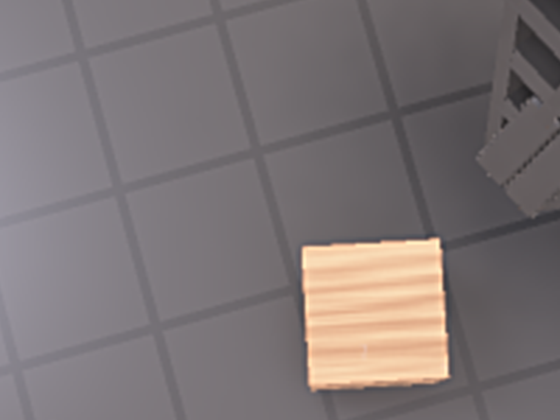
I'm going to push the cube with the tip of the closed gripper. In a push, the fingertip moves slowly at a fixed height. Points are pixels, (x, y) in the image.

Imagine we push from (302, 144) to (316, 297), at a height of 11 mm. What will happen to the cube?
It slides, and turns counterclockwise by about 20° (seen from above).
